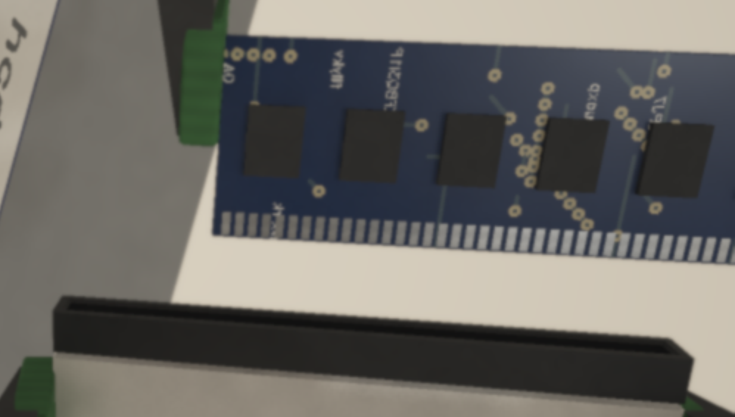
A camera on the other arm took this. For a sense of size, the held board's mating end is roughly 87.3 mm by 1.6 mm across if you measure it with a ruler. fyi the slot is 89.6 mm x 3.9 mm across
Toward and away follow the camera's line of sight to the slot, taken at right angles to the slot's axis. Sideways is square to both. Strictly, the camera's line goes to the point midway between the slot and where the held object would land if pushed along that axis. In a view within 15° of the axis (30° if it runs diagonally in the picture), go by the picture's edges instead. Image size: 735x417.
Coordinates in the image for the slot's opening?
(350, 324)
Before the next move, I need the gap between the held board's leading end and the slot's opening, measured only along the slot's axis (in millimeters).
12 mm
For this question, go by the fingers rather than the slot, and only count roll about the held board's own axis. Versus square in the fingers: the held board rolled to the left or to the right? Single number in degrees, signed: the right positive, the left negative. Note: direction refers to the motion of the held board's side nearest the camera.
5.6
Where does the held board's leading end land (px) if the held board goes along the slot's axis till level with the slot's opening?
(493, 326)
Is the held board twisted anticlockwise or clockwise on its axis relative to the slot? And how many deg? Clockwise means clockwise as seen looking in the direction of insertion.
anticlockwise, 5.6 deg
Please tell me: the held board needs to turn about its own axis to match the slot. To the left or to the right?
left
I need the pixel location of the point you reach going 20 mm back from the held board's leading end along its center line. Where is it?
(527, 118)
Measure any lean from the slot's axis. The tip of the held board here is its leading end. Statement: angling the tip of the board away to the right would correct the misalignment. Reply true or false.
true
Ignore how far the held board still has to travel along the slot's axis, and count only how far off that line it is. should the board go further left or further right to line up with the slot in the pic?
further left
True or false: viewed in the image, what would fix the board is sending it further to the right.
False
